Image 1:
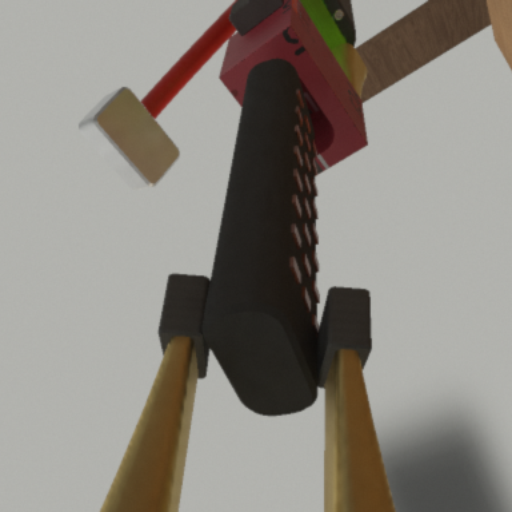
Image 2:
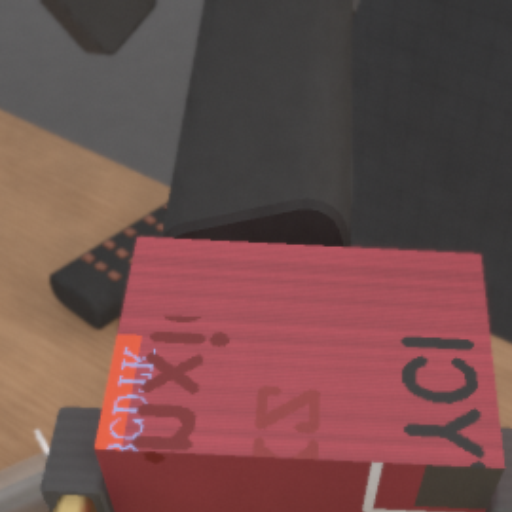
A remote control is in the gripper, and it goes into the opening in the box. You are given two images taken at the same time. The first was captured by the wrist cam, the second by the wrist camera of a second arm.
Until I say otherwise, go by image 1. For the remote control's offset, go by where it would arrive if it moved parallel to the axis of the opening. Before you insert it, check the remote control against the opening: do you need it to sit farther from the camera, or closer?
Farther

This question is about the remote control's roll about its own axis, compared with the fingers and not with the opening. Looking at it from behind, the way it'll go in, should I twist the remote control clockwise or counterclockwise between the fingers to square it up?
clockwise

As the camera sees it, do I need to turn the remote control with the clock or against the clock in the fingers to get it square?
with

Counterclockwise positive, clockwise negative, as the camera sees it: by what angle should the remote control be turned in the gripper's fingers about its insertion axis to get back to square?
-22°

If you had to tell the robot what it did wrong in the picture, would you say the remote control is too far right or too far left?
I'd say it's too far left.

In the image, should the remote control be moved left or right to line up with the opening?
Right

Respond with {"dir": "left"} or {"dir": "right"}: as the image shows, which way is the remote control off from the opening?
{"dir": "left"}

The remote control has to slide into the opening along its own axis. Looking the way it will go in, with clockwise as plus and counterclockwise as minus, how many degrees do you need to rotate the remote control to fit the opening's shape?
-18°
